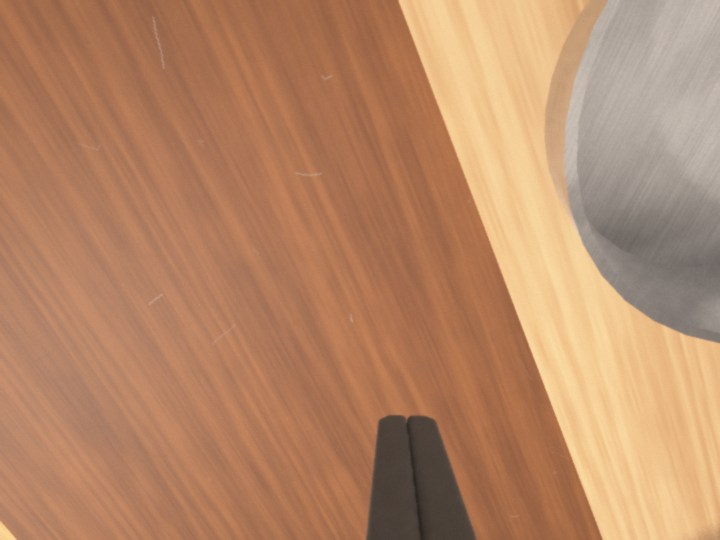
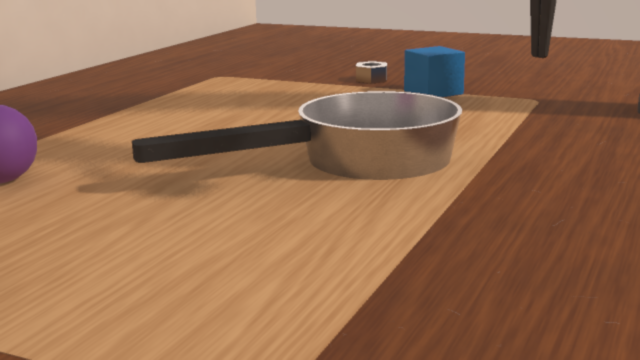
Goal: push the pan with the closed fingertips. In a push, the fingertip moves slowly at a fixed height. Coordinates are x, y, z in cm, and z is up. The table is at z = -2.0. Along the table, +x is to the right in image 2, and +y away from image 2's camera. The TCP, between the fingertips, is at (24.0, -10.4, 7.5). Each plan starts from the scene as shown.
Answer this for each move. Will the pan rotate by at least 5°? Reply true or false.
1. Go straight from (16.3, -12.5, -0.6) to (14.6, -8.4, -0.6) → true
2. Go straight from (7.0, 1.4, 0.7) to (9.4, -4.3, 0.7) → false
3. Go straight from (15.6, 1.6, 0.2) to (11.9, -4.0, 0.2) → false
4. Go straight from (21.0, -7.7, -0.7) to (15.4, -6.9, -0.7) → false
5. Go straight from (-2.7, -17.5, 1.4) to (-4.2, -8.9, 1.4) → true
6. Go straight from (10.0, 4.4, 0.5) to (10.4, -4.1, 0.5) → false
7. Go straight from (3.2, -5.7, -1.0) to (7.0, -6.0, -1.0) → false
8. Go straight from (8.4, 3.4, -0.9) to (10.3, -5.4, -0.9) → false
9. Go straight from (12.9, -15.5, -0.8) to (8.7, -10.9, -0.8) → true
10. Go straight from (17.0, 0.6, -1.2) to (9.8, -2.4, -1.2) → true
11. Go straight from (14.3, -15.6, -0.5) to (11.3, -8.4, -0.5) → false
